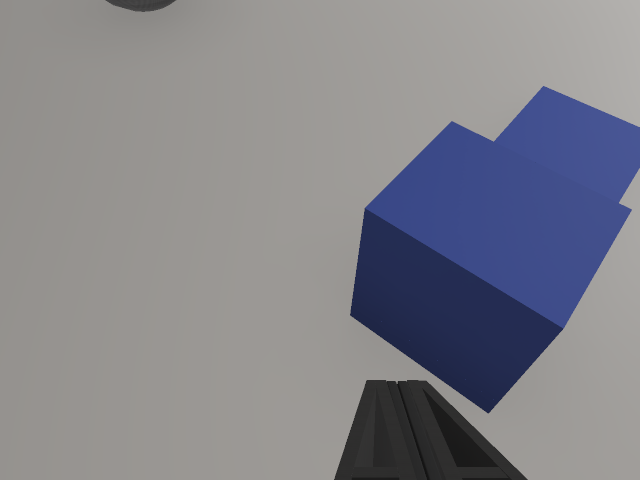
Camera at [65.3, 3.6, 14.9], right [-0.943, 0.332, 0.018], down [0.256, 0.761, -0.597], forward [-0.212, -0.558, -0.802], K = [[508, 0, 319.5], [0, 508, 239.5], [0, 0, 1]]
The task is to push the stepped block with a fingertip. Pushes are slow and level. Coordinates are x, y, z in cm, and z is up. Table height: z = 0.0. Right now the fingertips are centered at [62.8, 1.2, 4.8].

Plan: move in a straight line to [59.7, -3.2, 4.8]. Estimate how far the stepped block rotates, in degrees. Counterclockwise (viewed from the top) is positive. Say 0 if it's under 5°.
-10
